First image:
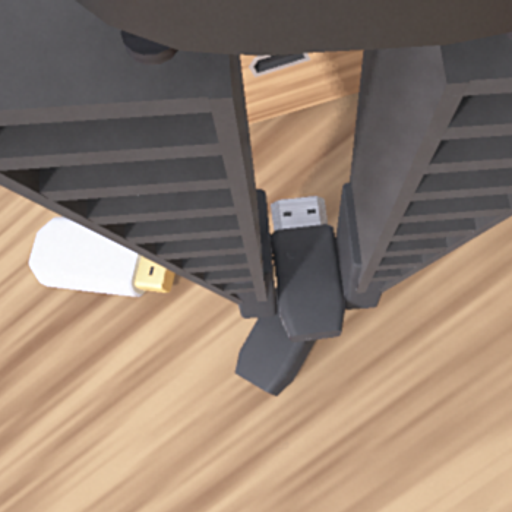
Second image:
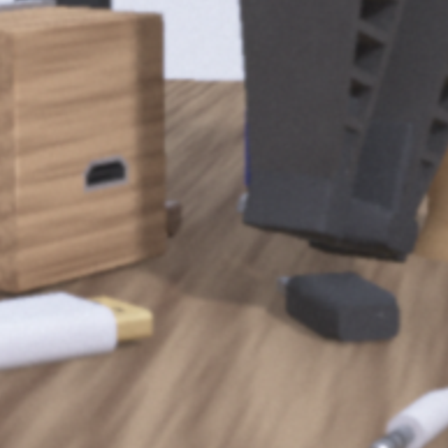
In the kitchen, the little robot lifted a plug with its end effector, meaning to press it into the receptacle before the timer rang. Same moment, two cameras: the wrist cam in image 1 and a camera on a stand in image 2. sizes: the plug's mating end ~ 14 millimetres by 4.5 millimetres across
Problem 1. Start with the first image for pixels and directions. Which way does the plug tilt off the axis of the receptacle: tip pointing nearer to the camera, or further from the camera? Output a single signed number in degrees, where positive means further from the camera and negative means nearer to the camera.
-3

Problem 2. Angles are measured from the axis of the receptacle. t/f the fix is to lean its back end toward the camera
true

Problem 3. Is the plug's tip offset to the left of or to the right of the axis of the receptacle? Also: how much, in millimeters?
1 mm right

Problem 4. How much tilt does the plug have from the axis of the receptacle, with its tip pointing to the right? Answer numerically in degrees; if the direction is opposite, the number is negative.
-2

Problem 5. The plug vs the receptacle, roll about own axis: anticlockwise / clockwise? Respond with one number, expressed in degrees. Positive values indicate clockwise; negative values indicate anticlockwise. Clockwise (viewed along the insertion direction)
20

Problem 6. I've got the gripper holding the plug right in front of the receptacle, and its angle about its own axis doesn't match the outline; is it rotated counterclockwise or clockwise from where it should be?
It's rotated 20° clockwise from where it should be.

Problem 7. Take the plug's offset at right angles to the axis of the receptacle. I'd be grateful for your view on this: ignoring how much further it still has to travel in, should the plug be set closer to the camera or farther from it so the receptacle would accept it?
closer

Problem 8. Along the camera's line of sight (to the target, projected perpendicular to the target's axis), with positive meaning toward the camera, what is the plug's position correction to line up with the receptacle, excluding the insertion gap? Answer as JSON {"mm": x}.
{"mm": 4}
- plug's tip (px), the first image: (297, 201)
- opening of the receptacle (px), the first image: (277, 60)
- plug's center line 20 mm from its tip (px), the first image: (307, 273)
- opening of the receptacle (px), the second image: (105, 172)
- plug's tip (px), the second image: (254, 206)
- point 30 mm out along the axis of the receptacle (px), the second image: (213, 184)
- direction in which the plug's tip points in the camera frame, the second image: [-0.77, -0.14, 0.62]
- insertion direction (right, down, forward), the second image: [-0.76, -0.08, 0.64]
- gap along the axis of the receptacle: 41 mm
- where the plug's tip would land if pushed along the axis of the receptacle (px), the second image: (106, 189)
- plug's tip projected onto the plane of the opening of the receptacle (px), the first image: (283, 69)

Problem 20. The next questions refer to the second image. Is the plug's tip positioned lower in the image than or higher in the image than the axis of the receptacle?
lower

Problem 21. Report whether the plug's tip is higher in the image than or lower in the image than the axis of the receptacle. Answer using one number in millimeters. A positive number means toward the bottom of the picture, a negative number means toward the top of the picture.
4
